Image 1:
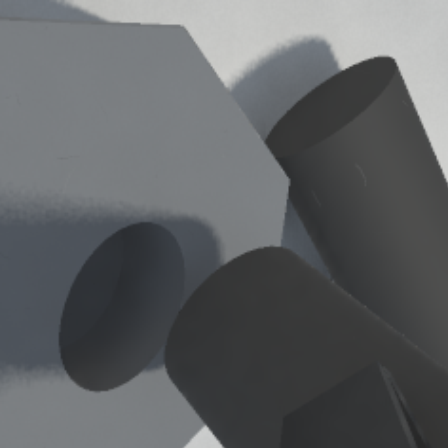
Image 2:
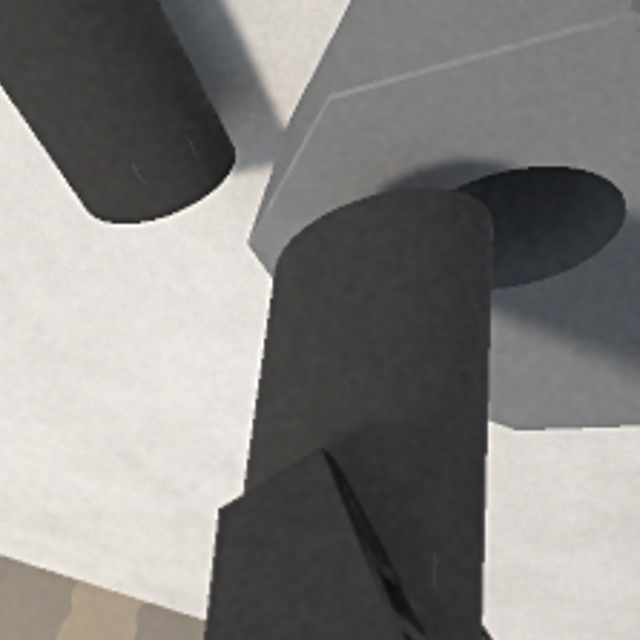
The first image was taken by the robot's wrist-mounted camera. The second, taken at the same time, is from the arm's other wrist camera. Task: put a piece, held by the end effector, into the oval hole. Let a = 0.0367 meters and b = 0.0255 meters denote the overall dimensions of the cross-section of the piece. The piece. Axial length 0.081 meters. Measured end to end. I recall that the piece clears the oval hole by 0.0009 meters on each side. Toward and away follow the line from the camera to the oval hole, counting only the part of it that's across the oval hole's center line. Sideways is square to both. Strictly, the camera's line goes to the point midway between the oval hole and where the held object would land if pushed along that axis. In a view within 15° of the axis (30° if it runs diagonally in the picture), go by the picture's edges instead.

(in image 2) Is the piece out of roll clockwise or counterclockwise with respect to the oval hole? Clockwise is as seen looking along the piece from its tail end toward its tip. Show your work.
Across its tip, its midline runs from (283, 293) to (485, 209)
Matched to the oval hole, that would run from (300, 306) to (469, 193)
So it's rolled about 14° clockwise
=> Clockwise
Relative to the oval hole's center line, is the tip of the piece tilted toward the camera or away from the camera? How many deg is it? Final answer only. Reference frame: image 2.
Away, 6°
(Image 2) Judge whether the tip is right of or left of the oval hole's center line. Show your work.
Tip at (377, 254), oval hole at (506, 233)
Gap along the axis ≈ 13.1 mm
Pushed straight in, it lands at (395, 193)
Its miss has a component of 118.8 px left
Scale that way ≈ 6.23 px/mm
Offset = 118.8 / 6.23 = 19.1 mm
=> Left
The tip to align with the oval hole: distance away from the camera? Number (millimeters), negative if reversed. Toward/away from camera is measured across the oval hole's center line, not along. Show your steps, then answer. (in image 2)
Image 2: tip at (377, 254), oval hole at (506, 233)
Image 1: tip at (235, 321), oval hole at (122, 309)
Let g be the gap along the axis, d the offset away from image 2's camera, and s the offset to the right in image 2
s ≈ -19.1 mm
In image 2 it looks 5.5 mm out along the axis: 0.77 g + 0.63 d + 0.04 s = 5.5
In image 1 it looks 21.8 mm out along the axis: 0.51 g - 0.63 d - 0.59 s = 21.8
Solving: g = 13.1 mm, d = -6.1 mm
=> 6.1
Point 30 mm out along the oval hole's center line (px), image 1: (192, 350)
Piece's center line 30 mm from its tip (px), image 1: (301, 387)
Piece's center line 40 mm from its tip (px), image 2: (360, 449)
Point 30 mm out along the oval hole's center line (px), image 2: (469, 379)
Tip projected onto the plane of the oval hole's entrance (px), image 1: (203, 305)
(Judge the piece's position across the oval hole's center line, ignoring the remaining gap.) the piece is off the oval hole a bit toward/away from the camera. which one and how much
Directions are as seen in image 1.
away, 17.9 mm
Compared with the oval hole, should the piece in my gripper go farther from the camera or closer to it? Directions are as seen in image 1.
It should go closer to the camera.
